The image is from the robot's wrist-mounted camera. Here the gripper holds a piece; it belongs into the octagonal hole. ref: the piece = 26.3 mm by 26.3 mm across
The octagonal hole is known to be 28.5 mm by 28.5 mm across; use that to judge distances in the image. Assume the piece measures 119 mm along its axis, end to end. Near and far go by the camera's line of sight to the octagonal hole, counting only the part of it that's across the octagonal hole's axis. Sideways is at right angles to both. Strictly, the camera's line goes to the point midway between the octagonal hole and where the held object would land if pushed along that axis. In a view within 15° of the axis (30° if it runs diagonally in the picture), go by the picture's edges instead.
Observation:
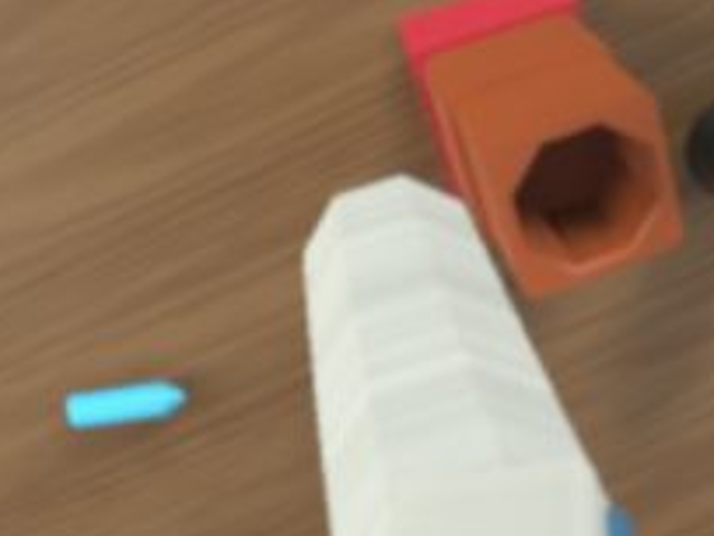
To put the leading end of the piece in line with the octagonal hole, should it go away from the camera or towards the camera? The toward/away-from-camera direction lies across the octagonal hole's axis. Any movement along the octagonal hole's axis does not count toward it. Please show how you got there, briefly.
Leading end at [392, 255], octagonal hole at [589, 199]
Gap along the axis ≈ 25.8 mm
Pushed straight in, it lands at [373, 189]
Its miss has a component of 112.2 px towards the camera
Scale that way ≈ 4.7 px/mm
Offset = 112.2 / 4.7 = 23.9 mm
Final answer: Away
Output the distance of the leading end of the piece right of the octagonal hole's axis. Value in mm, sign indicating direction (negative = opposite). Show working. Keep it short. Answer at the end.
Leading end at [392, 255], octagonal hole at [589, 199]
Gap along the axis ≈ 25.8 mm
Pushed straight in, it lands at [373, 189]
Its miss has a component of 185.6 px left
Scale that way ≈ 5.3 px/mm
Offset = 185.6 / 5.3 = 35.0 mm
Final answer: -35.0
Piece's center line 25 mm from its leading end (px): [414, 335]
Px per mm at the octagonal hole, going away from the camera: 4.4
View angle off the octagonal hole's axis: 31°
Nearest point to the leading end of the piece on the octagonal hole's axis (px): [637, 260]
